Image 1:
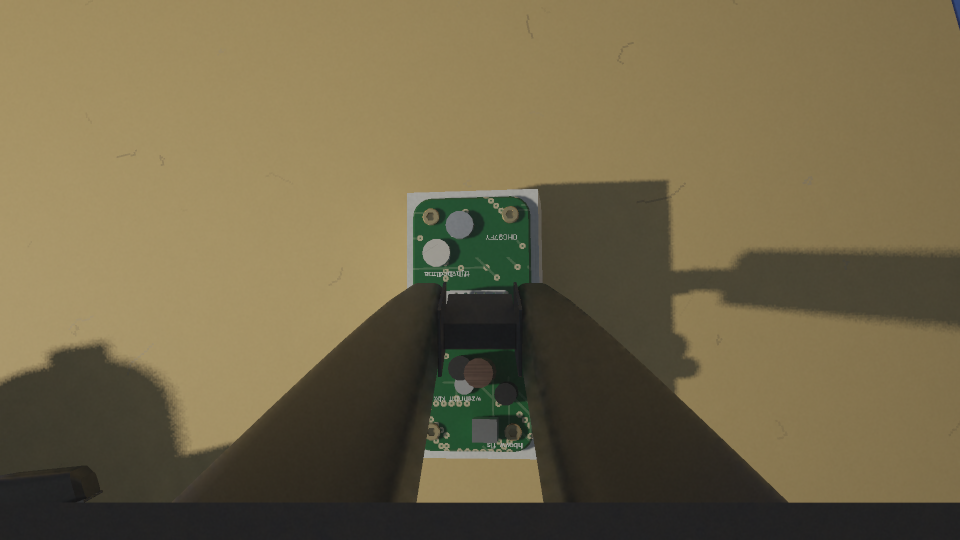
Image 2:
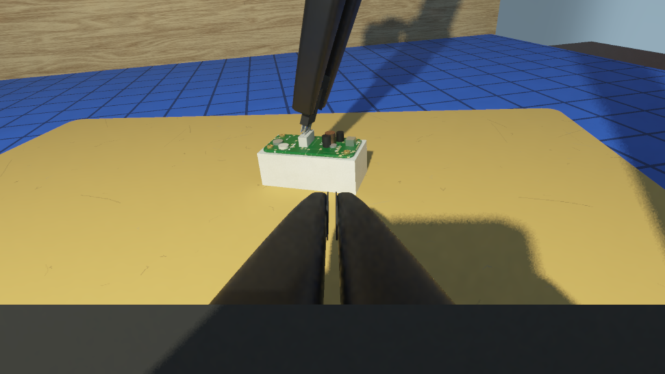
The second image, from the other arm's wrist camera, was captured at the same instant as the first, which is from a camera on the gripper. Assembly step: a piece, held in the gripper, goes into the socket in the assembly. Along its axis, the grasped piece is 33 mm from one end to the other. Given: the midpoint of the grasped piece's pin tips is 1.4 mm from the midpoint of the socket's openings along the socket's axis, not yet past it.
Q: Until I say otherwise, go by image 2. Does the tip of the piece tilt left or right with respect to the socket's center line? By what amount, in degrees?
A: left, 18 deg
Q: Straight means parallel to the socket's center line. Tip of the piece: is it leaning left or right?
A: Left.
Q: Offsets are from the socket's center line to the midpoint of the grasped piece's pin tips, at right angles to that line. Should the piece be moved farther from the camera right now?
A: No
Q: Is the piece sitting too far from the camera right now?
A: Yes
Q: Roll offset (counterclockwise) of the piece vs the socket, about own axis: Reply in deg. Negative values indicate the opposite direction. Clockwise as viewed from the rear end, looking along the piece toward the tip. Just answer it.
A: -2
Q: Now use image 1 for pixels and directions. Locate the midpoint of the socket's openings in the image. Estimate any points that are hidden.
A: [475, 302]
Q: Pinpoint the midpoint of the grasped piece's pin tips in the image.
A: [479, 298]
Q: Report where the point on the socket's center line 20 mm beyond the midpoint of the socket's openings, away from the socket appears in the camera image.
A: [464, 299]
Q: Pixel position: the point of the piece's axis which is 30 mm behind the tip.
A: [479, 332]
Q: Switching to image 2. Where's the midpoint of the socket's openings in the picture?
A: [306, 133]
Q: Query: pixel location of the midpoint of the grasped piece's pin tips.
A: [305, 130]
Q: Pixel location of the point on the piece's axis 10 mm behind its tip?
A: [308, 118]
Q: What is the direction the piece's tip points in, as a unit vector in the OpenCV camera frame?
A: [-0.26, 0.85, 0.46]
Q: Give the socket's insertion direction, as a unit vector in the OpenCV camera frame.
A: [0.06, 0.87, 0.49]
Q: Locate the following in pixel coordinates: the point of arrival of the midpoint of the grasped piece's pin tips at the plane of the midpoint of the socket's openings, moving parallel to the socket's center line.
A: [305, 132]
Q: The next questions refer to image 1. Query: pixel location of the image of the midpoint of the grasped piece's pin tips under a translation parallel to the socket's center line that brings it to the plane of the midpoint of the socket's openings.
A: [480, 299]
